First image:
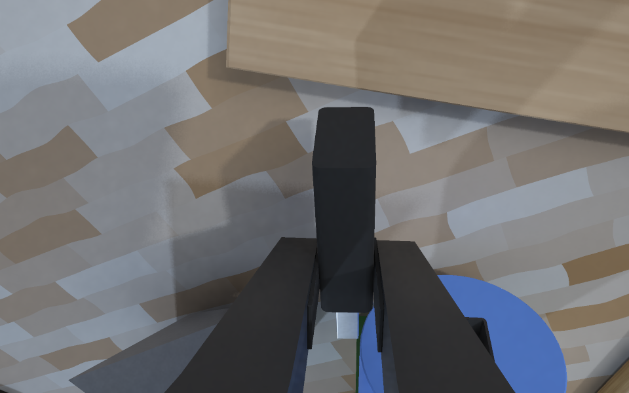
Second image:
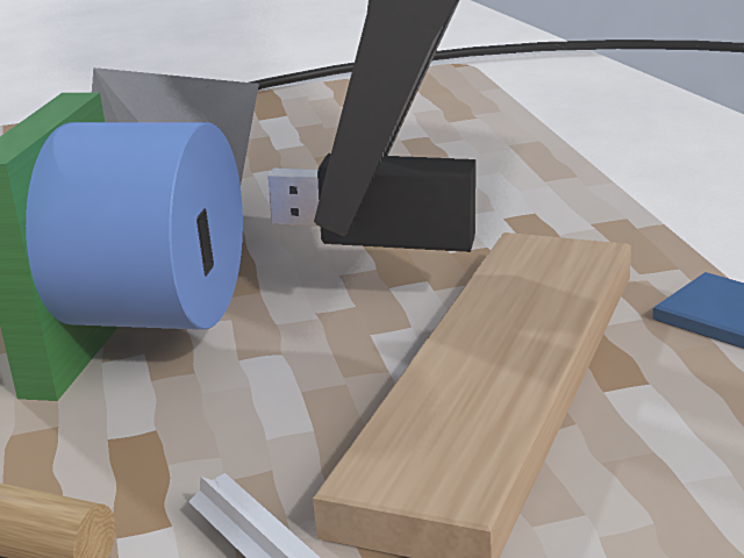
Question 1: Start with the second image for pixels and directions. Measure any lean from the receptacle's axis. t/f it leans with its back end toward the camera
false
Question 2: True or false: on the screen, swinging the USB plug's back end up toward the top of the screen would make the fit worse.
False
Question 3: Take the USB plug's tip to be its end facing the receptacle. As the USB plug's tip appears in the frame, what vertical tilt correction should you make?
Tip tilted down
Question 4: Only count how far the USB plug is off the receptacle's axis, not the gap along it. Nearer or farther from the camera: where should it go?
nearer
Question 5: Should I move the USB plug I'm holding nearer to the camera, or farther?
I should move it nearer.
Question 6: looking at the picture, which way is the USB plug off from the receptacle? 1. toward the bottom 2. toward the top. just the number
2
